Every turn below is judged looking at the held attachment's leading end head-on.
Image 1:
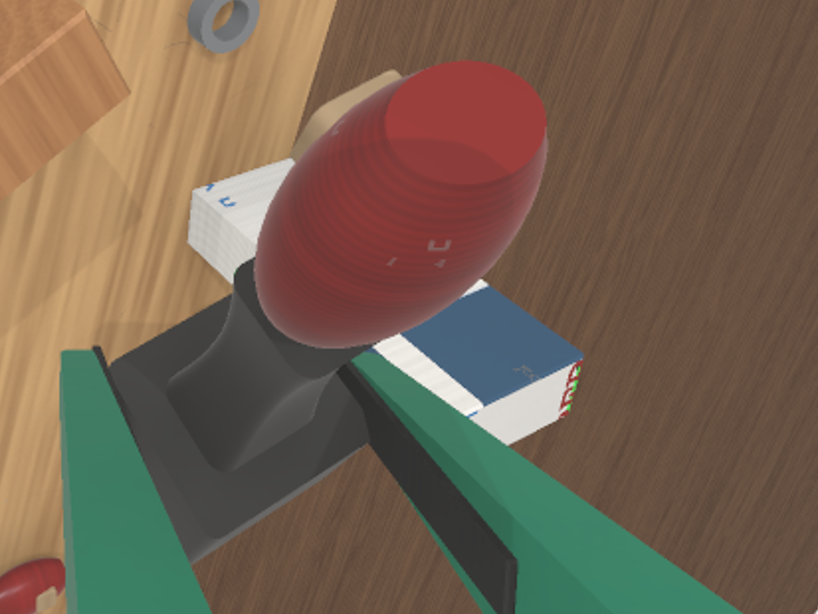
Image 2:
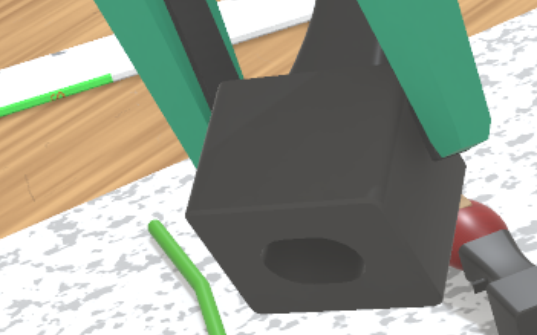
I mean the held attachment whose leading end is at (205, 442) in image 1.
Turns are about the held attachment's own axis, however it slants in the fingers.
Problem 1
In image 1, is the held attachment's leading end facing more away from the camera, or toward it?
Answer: away
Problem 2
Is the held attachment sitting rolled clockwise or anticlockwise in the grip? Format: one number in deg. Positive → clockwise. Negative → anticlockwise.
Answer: 27.6
